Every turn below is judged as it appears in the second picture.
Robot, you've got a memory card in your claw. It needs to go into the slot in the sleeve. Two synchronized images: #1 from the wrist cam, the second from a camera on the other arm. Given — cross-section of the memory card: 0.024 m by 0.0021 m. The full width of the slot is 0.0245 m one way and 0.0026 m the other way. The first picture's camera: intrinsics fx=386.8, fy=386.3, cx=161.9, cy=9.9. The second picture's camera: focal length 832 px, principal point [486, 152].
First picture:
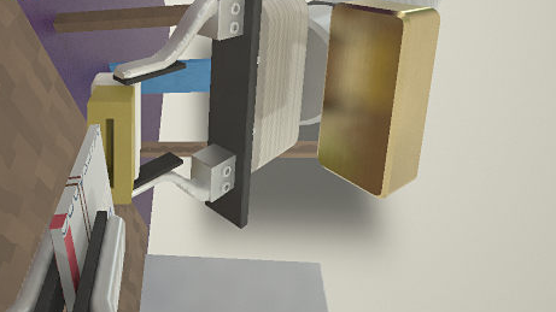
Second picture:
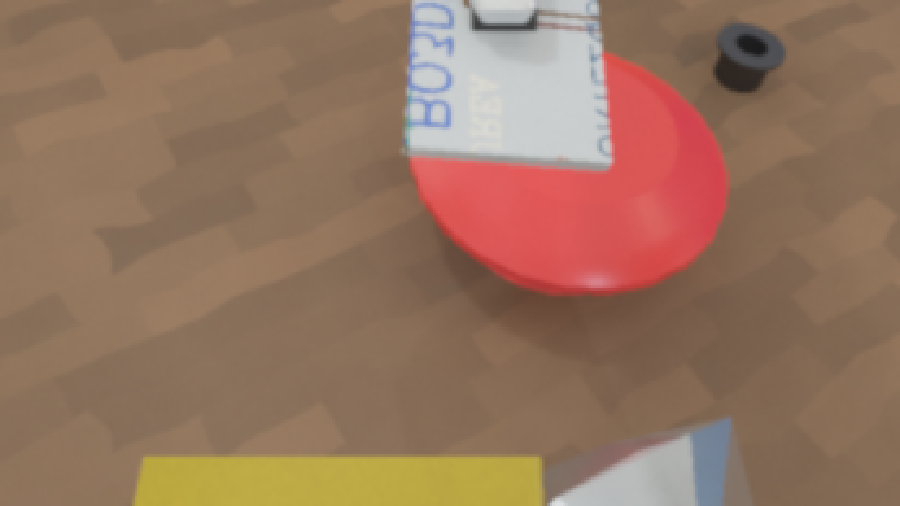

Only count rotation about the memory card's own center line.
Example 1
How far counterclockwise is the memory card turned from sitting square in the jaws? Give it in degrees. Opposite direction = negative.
-8.6
